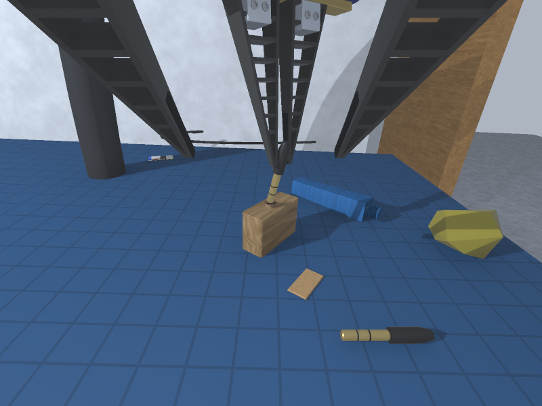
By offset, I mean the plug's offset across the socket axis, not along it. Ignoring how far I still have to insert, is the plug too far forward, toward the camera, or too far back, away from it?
It's too far forward.
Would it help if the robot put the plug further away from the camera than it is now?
Yes
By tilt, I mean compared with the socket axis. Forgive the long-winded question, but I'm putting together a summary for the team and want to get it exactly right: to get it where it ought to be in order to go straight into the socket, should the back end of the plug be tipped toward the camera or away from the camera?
Away
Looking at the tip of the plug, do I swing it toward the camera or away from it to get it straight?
Toward
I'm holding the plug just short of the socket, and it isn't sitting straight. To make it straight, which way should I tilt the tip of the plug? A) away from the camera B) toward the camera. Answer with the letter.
B
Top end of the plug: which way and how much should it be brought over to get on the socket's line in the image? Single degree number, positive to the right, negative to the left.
-11°
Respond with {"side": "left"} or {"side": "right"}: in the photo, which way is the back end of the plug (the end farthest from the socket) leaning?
{"side": "right"}
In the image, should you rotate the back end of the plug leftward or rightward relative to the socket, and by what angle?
Leftward, 11°
